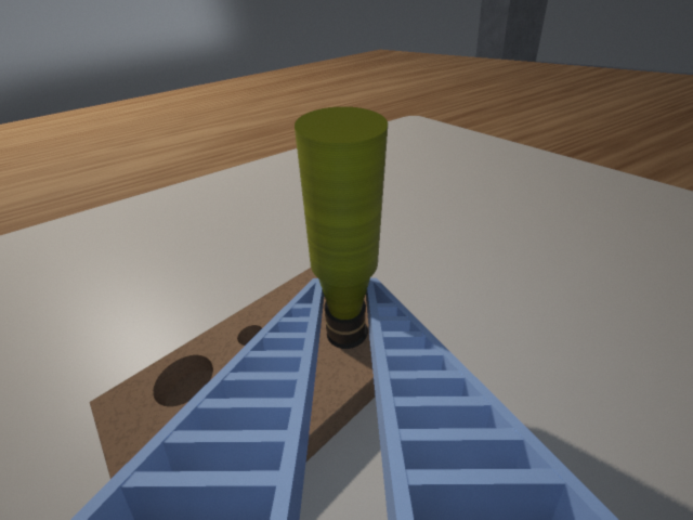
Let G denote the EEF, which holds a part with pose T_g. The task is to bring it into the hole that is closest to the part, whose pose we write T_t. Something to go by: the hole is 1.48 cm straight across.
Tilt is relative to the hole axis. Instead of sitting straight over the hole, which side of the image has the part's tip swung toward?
Left

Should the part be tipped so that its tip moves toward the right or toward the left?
Its tip should move toward the right.

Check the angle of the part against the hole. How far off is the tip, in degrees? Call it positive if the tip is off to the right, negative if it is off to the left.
-5°

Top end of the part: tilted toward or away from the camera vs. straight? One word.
toward

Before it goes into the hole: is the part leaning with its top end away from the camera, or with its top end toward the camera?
toward

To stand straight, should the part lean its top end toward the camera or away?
away
